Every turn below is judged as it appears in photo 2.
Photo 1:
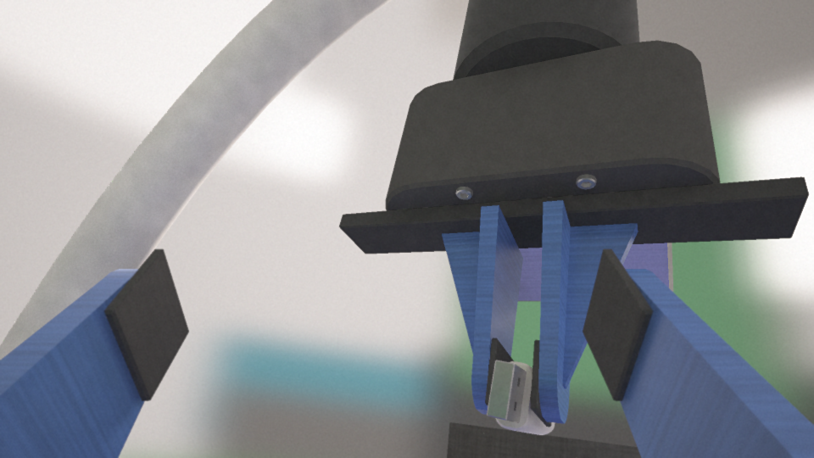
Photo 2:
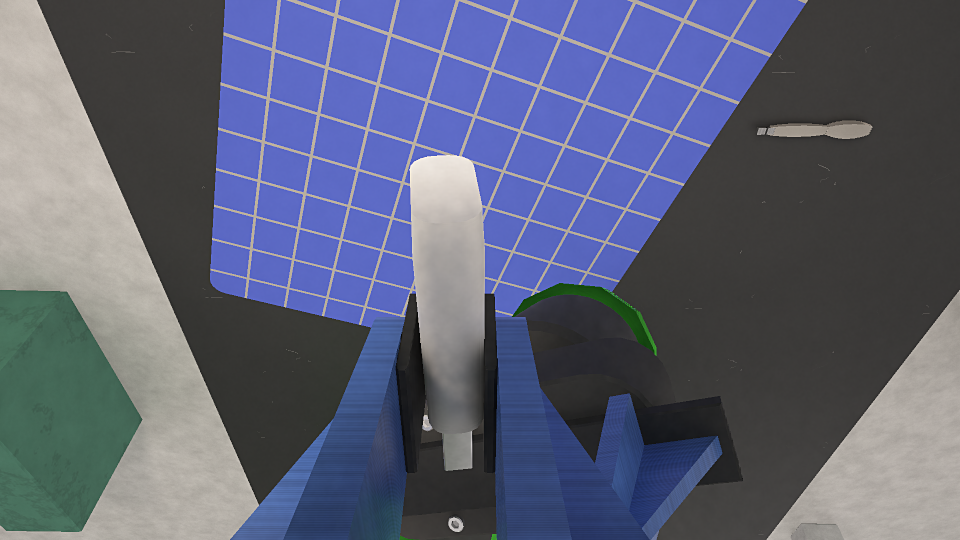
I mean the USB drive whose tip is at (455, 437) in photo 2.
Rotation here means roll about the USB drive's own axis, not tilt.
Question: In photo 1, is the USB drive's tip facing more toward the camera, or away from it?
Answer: toward

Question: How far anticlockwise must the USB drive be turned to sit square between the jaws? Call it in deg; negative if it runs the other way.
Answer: -6
